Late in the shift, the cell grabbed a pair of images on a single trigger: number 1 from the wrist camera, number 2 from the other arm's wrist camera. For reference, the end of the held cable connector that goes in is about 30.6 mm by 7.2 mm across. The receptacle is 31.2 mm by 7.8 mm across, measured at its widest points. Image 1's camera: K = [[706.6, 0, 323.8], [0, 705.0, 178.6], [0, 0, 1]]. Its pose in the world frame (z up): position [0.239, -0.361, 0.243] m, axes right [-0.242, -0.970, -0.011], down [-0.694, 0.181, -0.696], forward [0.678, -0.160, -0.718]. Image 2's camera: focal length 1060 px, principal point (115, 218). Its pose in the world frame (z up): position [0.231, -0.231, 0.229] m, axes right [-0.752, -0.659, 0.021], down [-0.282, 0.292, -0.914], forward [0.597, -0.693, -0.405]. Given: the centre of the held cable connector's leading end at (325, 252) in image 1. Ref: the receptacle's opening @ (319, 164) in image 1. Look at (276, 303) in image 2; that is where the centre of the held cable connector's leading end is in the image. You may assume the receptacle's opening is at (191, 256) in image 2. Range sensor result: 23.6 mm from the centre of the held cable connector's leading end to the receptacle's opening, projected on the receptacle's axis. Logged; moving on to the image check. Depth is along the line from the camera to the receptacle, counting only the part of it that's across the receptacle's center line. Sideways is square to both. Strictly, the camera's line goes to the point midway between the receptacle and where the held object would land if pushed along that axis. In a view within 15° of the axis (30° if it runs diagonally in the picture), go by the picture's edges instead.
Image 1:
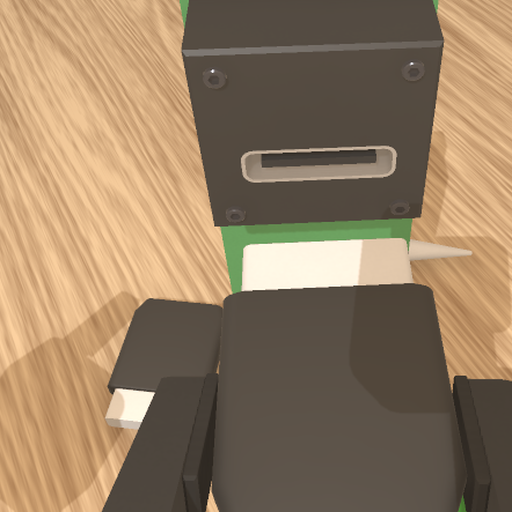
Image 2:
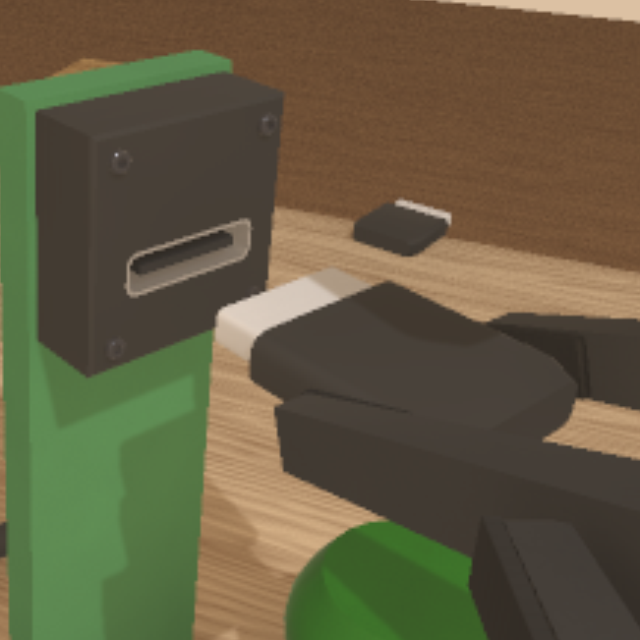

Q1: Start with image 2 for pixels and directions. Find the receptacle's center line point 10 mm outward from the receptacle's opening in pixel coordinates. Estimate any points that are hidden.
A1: (225, 275)

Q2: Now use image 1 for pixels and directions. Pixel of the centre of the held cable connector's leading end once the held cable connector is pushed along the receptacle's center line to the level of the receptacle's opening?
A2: (319, 164)

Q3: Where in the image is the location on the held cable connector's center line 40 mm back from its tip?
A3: (338, 462)

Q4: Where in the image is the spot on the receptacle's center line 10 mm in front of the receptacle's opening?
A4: (321, 199)

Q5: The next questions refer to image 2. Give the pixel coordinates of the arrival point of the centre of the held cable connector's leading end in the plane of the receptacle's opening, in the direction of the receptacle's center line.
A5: (191, 256)

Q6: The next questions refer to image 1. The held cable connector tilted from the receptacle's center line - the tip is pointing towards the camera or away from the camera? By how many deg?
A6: 0°

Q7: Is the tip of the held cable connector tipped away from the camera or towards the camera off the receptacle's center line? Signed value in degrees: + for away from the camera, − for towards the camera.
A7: 0

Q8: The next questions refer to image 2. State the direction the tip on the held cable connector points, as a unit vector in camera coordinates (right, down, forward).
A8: [-0.61, -0.33, 0.72]

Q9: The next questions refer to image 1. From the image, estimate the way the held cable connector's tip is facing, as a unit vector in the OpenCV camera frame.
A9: [-0.05, -0.72, 0.70]

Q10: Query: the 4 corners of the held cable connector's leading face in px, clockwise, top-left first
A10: (242, 243), (407, 236), (404, 260), (245, 267)

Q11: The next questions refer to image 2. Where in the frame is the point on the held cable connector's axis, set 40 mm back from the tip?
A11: (461, 403)

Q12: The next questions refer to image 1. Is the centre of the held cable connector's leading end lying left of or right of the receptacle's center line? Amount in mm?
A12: Right, 0.2 mm

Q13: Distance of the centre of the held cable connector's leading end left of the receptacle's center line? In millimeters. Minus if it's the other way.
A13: -0.2
